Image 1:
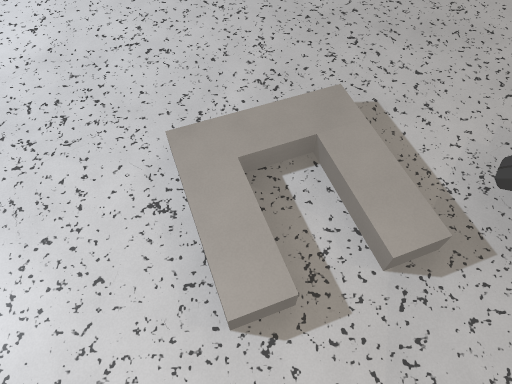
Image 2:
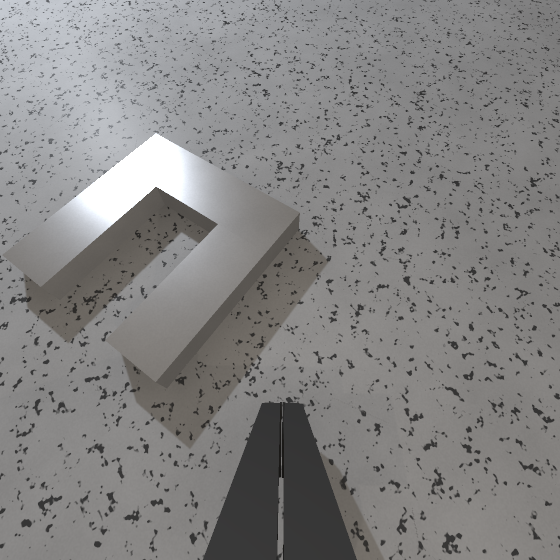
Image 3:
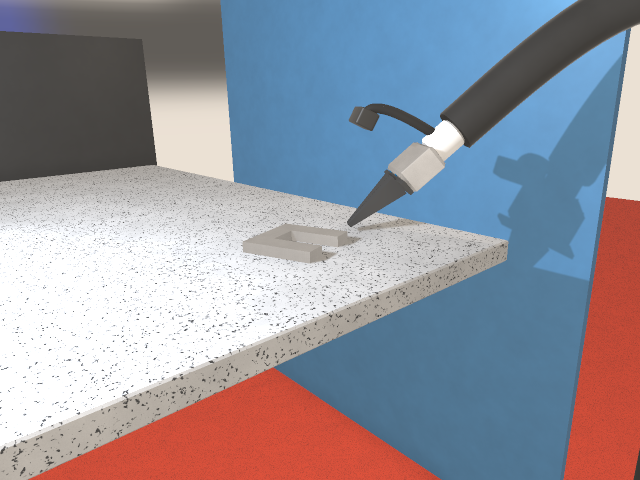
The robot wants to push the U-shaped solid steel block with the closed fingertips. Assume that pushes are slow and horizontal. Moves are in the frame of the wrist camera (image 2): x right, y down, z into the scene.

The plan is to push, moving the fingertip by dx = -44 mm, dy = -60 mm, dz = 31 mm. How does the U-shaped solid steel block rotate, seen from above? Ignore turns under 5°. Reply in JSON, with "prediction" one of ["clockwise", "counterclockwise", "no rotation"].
{"prediction": "no rotation"}

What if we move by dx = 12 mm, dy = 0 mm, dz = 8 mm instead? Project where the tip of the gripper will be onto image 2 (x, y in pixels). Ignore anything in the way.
(311, 399)

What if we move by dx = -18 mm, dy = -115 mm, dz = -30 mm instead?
(222, 55)

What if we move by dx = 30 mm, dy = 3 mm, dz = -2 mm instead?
(361, 418)
